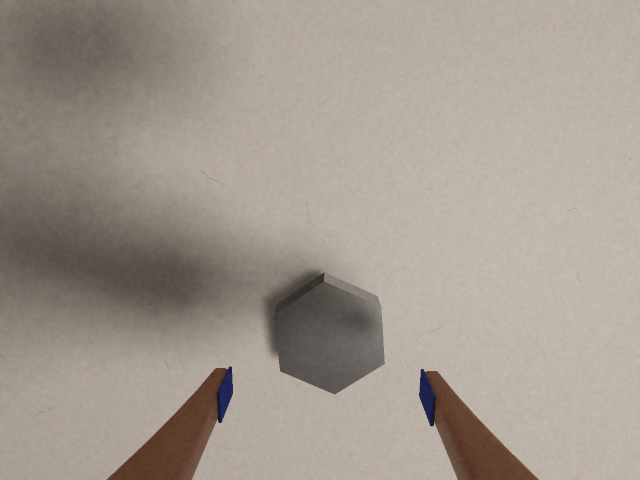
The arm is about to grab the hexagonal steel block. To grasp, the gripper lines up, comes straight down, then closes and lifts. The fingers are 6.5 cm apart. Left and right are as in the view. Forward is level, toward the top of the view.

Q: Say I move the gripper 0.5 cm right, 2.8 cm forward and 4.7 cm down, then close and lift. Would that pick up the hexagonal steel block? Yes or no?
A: No

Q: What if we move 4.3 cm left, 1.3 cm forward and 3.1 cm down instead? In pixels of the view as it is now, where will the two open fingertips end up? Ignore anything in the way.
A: (147, 309) and (301, 310)

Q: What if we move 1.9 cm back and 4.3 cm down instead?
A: (256, 364) and (396, 366)
